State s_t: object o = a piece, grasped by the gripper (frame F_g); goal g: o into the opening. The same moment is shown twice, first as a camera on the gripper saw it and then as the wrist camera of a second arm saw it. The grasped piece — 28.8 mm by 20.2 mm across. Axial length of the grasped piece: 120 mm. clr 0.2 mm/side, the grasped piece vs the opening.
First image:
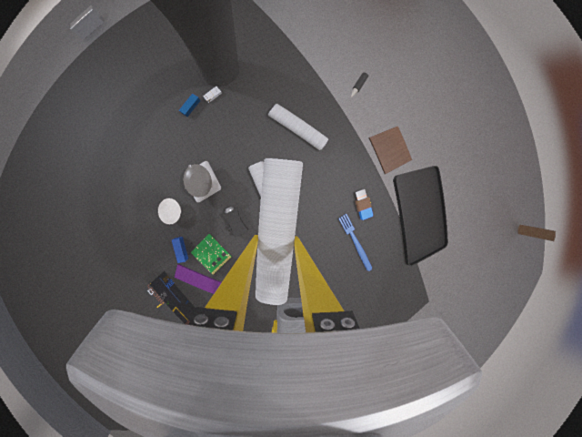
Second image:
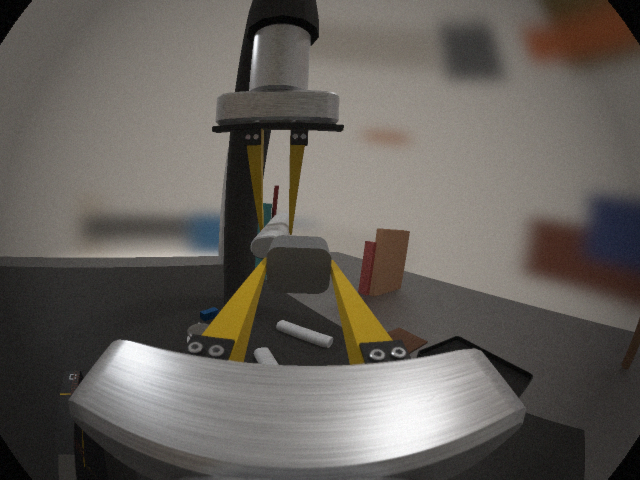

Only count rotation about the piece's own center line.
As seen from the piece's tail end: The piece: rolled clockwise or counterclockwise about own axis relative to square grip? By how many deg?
clockwise, 9°

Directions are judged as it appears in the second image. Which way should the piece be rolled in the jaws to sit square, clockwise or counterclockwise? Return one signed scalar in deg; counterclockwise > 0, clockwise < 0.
-9

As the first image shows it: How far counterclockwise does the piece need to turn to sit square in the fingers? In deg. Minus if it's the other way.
+9
